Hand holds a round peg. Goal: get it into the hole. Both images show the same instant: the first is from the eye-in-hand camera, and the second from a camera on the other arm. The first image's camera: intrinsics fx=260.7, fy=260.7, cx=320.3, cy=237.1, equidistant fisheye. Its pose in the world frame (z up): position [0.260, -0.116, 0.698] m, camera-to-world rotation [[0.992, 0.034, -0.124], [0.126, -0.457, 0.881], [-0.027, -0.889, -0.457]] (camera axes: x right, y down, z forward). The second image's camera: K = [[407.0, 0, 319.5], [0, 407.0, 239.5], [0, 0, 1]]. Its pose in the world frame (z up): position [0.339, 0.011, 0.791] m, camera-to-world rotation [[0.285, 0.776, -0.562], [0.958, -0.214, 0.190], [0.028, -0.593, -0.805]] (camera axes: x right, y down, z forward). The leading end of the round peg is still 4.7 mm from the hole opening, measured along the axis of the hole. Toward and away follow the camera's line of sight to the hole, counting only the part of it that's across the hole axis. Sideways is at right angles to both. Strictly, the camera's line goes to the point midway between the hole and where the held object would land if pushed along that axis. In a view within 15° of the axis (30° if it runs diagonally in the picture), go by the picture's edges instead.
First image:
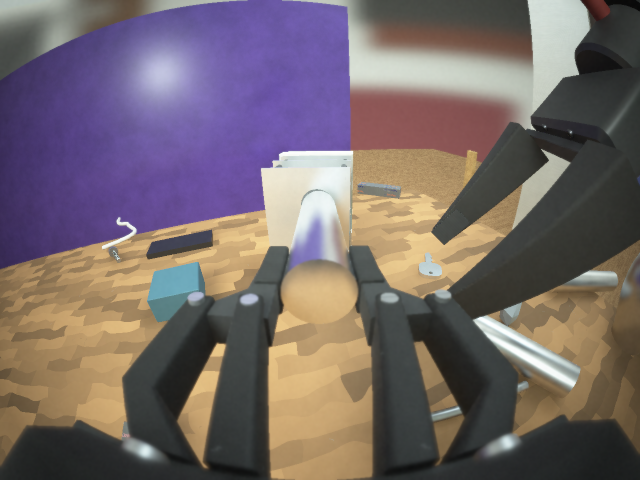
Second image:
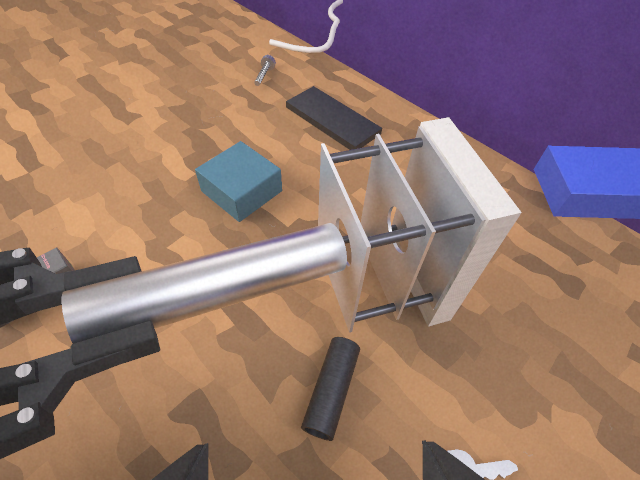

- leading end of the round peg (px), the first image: [318, 207]
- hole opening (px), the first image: [317, 204]
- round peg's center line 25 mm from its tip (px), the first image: [318, 216]
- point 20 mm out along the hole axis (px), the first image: [313, 215]
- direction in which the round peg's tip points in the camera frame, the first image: [-0.01, -0.34, 0.94]
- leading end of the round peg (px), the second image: [334, 247]
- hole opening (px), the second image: [343, 242]
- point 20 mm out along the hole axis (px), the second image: [302, 251]
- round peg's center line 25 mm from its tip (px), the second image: [285, 260]
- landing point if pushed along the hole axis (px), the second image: [344, 244]
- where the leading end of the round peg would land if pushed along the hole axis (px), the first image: [319, 205]

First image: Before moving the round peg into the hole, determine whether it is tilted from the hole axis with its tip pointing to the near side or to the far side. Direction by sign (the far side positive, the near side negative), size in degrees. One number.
10

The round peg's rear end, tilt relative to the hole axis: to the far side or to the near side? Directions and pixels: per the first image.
near side

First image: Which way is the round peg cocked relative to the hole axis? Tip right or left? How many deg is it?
5° left

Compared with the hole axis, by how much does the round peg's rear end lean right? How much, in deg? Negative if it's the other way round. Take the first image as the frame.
5
